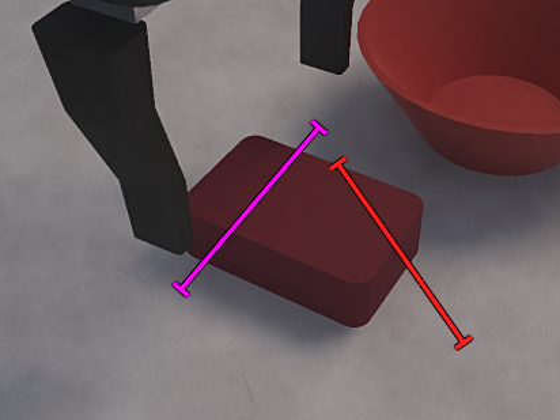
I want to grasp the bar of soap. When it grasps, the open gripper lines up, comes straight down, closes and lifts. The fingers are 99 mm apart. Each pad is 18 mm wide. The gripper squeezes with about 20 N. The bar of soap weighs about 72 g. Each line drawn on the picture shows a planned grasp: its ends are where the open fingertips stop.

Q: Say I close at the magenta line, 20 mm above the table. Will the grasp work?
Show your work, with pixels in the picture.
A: Open fingertips: (180, 289) and (318, 127)
Way in: clear.
The fingers overlap it by 3 mm from their tips.
Width at the pads: 50 mm
Once gripped, the pads press on it head-on.
Weight: about 72 g
Center of mass: (302, 225), 17 mm horizontally from the middle of where it's gripped
The pads can hold that.
Answer: Yes
